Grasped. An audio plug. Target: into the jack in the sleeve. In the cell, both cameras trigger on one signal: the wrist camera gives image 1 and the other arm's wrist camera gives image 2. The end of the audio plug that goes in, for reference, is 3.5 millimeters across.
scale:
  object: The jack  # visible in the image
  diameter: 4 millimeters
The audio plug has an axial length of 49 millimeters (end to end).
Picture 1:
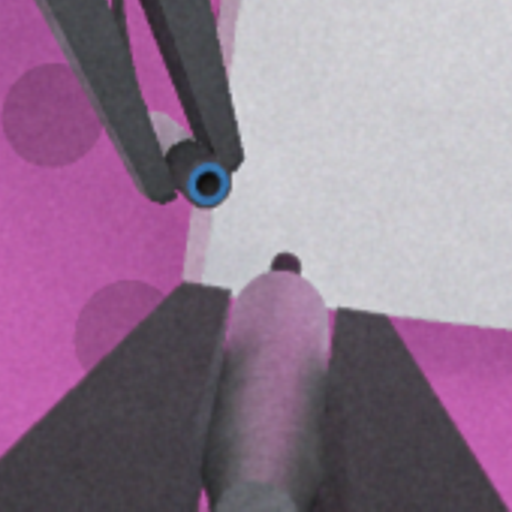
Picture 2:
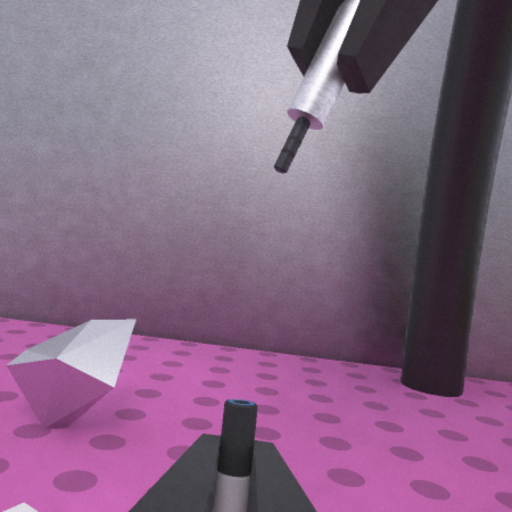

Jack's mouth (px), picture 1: [208, 183]
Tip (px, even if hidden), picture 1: [286, 265]
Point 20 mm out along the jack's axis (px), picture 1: [243, 216]
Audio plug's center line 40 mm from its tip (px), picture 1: [264, 456]
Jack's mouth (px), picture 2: [241, 402]
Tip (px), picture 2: [279, 171]
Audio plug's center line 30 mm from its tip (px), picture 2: [333, 61]
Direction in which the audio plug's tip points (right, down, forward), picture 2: [-0.44, 0.89, -0.07]
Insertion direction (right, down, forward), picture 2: [-0.11, 0.98, -0.15]
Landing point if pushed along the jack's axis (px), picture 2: [254, 408]
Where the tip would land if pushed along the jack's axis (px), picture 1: [179, 163]

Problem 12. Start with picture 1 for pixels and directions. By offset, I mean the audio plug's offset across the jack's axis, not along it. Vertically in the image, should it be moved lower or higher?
Lower

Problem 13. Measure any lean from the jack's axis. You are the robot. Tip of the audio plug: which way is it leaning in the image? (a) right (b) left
a

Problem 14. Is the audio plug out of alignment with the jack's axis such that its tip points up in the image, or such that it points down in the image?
Up

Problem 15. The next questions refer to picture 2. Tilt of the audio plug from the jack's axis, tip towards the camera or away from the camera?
Away

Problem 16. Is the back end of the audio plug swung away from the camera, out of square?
No
